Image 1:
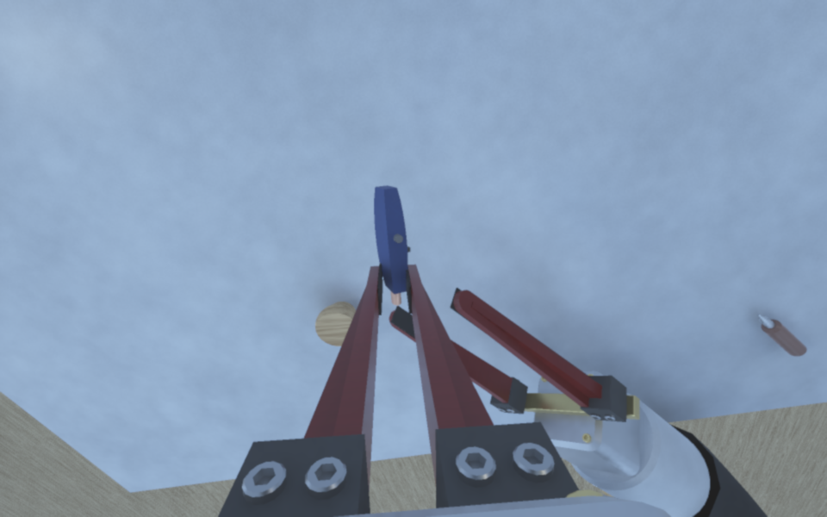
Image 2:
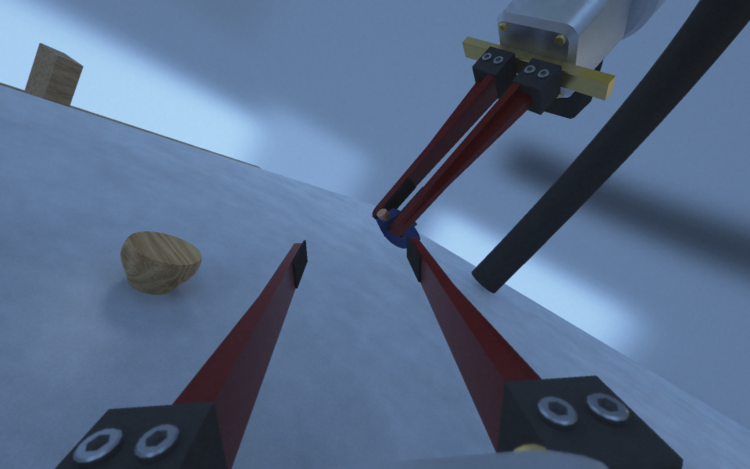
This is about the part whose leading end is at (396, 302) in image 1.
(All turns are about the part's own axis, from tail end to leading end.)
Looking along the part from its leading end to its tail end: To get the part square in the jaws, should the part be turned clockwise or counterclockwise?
Counterclockwise
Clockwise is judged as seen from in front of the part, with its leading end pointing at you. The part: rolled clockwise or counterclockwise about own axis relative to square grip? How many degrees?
19 degrees clockwise
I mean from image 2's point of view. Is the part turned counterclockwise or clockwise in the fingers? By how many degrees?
19 degrees clockwise
